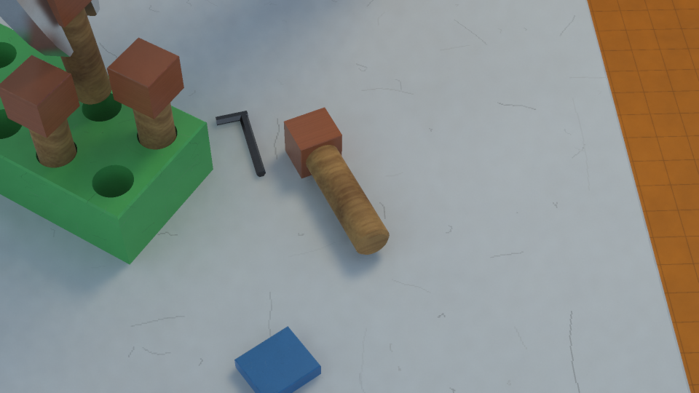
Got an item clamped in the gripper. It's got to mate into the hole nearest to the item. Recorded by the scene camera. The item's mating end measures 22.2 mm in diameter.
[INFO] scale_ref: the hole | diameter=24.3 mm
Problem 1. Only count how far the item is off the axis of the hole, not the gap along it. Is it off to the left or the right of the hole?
left

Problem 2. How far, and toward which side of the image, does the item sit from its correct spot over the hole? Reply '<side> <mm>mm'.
left 2mm

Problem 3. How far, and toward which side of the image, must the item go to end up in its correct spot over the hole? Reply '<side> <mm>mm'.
right 2mm

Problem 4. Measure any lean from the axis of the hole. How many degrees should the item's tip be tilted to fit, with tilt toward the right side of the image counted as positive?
-4.3°

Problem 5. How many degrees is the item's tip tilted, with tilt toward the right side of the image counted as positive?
4.3°

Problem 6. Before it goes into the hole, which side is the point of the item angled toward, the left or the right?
It's angled toward the right.

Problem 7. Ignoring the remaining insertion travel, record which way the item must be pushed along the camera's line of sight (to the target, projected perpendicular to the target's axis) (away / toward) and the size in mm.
Toward, 4 mm

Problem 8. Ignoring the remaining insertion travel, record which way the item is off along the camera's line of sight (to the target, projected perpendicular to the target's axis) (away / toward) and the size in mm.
Away, 4 mm

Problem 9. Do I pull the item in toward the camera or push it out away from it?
Pull it in toward the camera, 4 mm.
